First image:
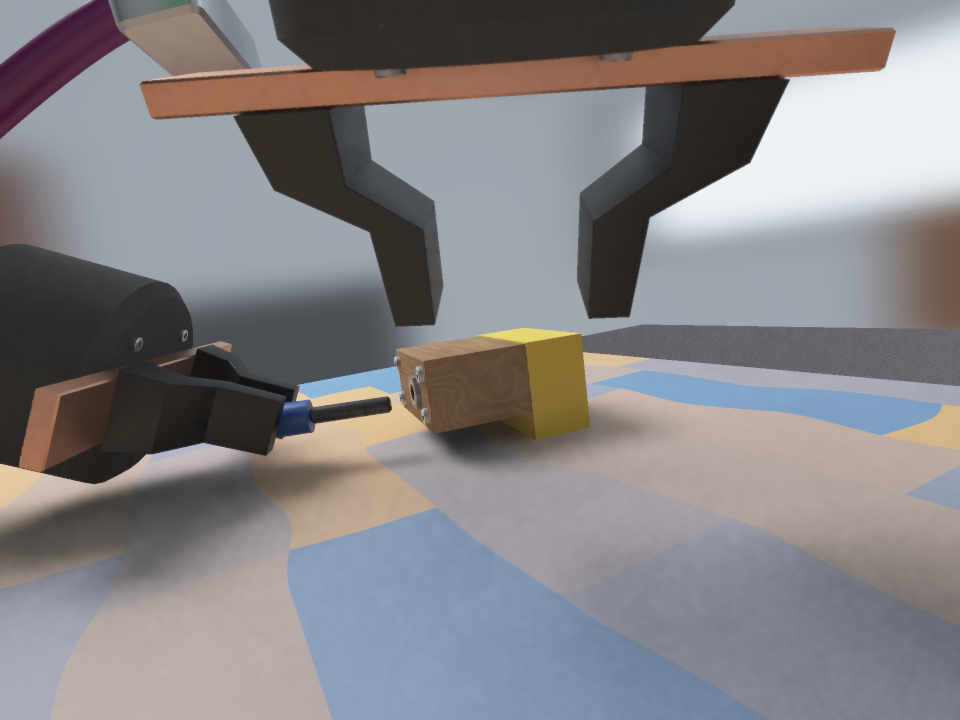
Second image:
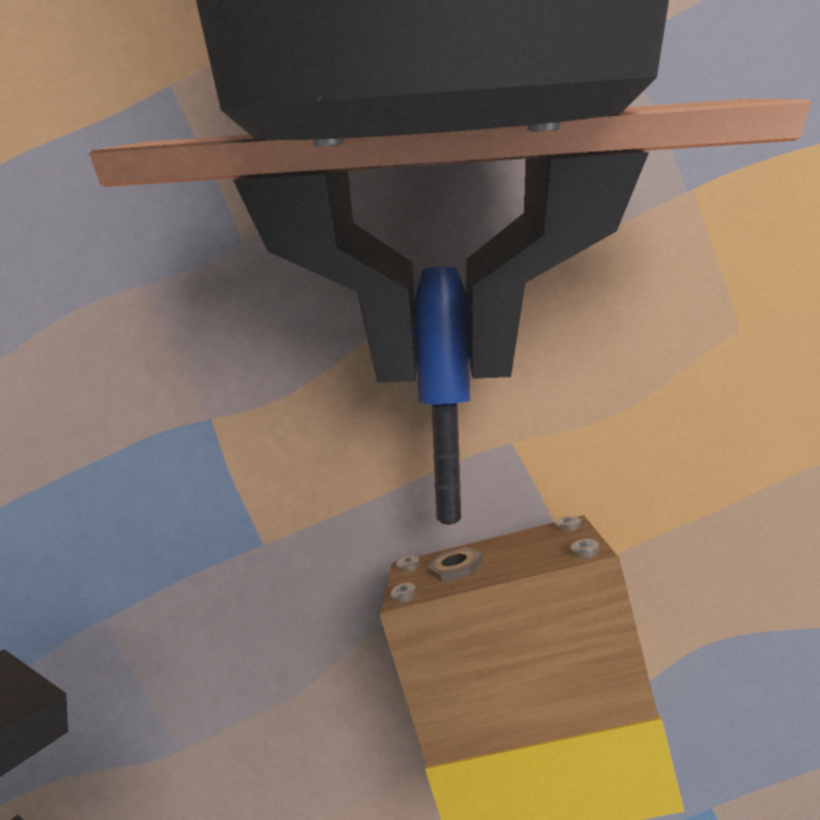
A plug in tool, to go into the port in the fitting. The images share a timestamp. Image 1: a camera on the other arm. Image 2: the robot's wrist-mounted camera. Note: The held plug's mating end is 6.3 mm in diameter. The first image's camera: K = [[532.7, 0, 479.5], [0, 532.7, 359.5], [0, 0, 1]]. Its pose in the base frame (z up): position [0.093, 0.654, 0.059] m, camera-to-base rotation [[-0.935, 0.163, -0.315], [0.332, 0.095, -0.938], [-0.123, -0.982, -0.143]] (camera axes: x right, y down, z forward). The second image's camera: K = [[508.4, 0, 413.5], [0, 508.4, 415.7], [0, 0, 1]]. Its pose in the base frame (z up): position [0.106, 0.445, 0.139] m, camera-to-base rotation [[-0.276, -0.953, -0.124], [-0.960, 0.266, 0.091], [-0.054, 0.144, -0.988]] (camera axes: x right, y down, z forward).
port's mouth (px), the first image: x=412, y=392
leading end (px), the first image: x=390, y=404
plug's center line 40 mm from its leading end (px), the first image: x=283, y=420
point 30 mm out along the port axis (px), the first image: x=332, y=407
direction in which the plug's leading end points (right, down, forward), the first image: [0.99, -0.14, 0.09]
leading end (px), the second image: x=448, y=521
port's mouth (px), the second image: x=454, y=560
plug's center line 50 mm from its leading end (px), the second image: x=441, y=315
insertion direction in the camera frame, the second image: [0.28, 0.95, 0.12]
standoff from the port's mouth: 8.6 mm
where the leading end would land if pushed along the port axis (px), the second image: x=458, y=553
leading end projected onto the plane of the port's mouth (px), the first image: x=413, y=399
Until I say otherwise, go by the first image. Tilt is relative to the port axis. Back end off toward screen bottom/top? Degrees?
Toward screen top, 2°
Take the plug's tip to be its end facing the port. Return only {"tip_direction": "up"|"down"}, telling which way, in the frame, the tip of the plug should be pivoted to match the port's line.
{"tip_direction": "up"}
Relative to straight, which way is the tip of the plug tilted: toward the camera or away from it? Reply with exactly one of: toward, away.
toward
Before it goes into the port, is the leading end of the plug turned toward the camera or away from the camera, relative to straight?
toward
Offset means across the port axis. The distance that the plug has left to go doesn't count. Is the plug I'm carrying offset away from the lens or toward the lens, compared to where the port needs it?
It's offset away from the lens.
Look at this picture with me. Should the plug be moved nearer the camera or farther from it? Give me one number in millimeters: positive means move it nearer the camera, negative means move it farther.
+1.7 mm
